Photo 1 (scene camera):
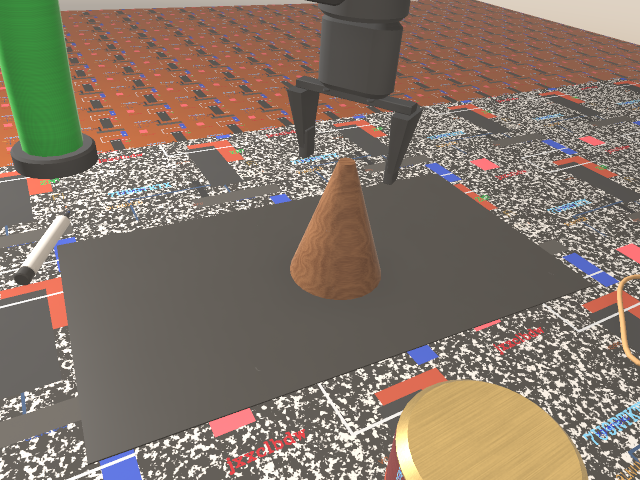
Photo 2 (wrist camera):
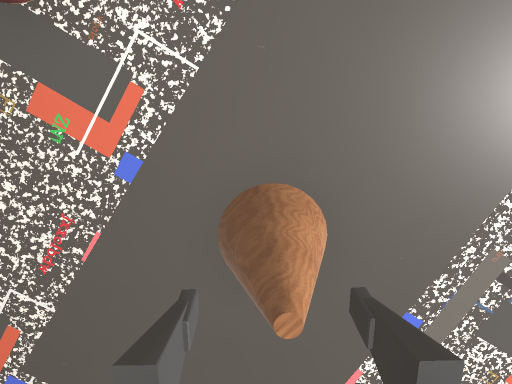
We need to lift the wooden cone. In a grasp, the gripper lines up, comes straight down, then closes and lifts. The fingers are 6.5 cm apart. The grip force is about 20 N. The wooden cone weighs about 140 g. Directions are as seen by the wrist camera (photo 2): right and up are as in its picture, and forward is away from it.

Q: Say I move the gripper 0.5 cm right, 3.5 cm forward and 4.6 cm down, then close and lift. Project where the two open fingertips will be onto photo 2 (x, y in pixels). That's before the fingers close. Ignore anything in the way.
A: (219, 366) and (340, 364)

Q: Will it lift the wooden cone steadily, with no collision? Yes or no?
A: No
